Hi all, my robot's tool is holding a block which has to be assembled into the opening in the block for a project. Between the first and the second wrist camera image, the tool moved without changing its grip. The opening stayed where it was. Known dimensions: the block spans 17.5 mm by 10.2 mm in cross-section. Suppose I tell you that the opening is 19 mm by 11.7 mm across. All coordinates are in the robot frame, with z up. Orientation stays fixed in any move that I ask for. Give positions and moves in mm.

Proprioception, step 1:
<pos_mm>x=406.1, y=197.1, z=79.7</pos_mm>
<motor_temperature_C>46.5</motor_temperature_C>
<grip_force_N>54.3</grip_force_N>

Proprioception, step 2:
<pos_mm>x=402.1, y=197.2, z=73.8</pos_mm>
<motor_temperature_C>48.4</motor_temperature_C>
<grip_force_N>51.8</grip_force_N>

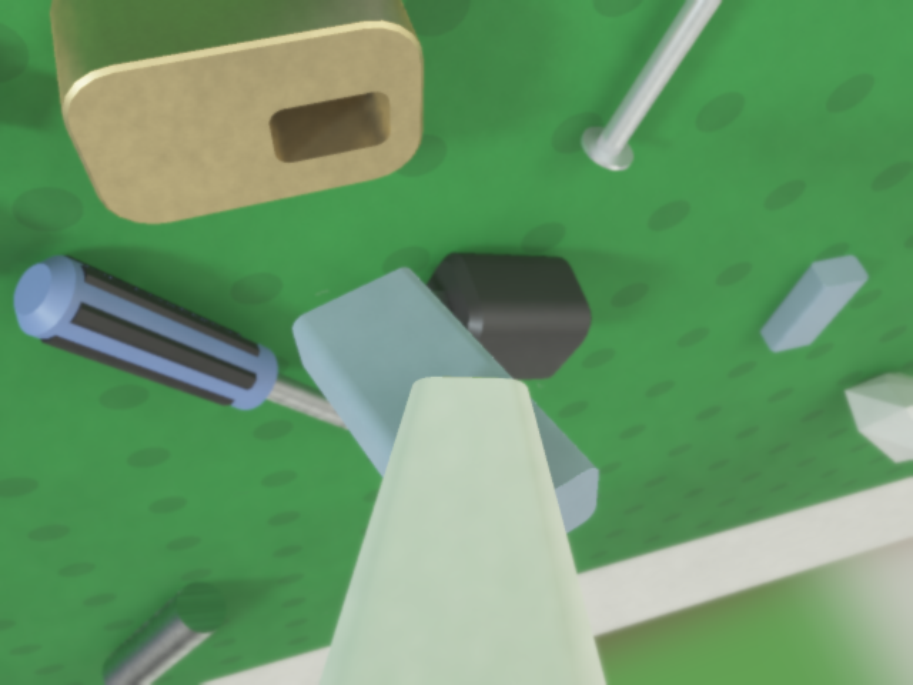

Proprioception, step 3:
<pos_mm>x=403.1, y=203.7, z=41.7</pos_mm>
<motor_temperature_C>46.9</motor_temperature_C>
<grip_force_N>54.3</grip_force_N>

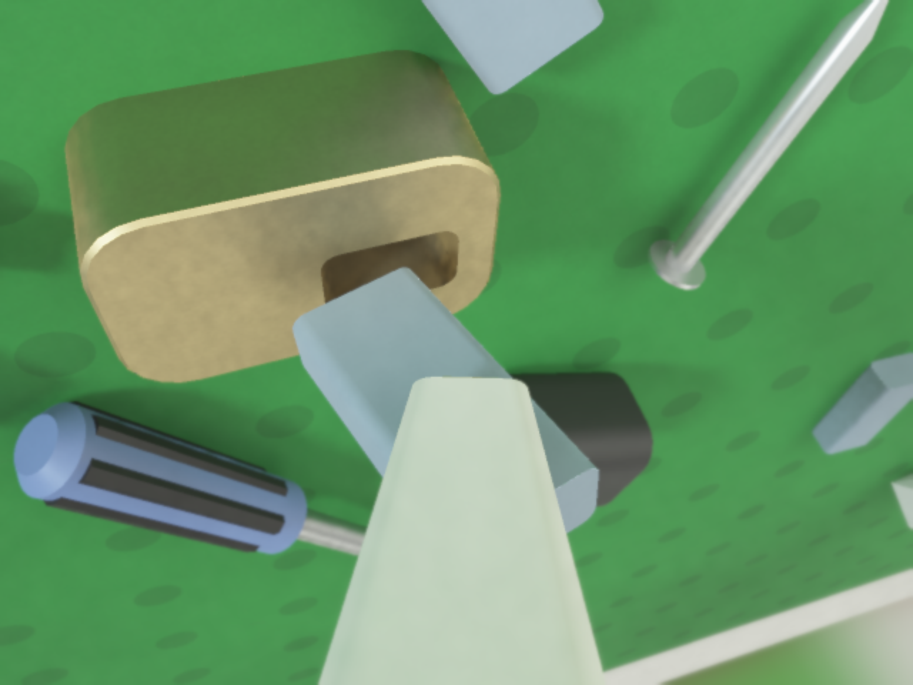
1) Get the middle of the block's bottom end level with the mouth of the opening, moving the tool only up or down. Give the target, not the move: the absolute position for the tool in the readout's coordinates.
x=403.1, y=203.7, z=35.9
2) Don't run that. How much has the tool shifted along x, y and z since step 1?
x=-3.0, y=6.6, z=-38.0
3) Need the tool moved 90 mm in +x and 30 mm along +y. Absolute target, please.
x=493.1, y=233.7, z=41.7
